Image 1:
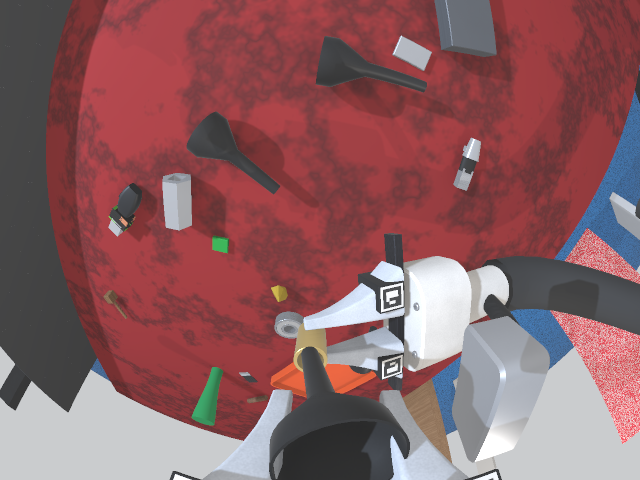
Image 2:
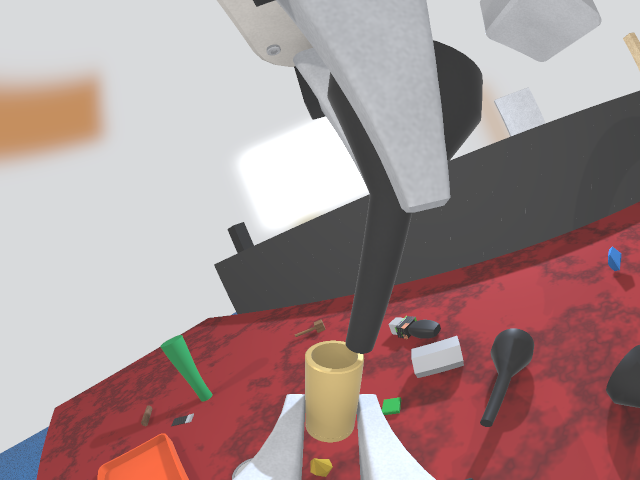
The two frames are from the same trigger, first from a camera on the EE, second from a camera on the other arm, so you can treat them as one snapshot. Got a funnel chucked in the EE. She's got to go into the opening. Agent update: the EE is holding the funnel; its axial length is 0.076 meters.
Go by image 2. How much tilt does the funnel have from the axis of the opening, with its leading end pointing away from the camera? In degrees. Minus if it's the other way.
7.8

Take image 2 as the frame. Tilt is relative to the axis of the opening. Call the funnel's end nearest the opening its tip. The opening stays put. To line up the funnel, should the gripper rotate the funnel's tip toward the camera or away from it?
Rotate the tip 7.8° toward the camera.

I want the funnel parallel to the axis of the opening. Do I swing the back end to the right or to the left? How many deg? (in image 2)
Left, 7.1 degrees

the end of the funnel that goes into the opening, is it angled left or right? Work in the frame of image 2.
left
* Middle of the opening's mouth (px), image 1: (310, 361)
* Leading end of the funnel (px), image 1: (309, 353)
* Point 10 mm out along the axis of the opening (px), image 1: (310, 371)
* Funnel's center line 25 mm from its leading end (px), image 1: (316, 378)
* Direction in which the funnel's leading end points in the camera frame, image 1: [-0.13, 0.01, 0.99]
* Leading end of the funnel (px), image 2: (359, 344)
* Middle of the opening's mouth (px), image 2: (334, 355)
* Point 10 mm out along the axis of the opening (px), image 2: (336, 327)
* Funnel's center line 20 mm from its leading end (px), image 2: (374, 286)
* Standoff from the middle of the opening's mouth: 4.3 mm
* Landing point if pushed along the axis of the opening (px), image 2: (358, 355)
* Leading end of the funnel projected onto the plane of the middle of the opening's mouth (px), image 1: (309, 349)
